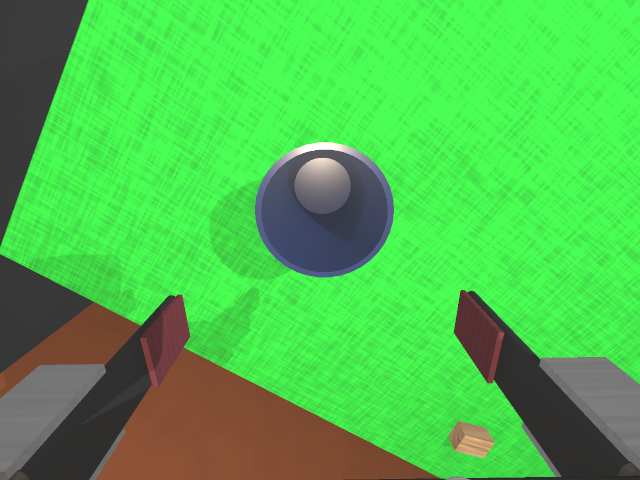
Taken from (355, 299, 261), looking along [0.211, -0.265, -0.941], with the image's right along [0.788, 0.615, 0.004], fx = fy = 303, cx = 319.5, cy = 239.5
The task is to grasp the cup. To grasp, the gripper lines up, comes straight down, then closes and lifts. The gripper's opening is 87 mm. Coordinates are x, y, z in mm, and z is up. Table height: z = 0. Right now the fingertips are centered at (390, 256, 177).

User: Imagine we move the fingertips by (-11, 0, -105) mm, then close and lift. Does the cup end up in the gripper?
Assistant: No.

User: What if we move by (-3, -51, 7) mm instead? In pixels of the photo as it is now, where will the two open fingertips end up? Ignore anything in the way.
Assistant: (96, 424) and (350, 421)

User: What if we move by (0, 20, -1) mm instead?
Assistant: (221, 268) and (503, 264)

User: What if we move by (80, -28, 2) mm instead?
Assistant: (326, 471) and (546, 468)

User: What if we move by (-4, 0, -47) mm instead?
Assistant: (220, 252) and (406, 249)

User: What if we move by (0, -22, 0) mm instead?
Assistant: (155, 358) and (409, 354)

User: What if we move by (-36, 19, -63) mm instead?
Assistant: (195, 174) and (376, 171)

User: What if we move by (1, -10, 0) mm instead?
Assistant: (174, 336) and (436, 332)
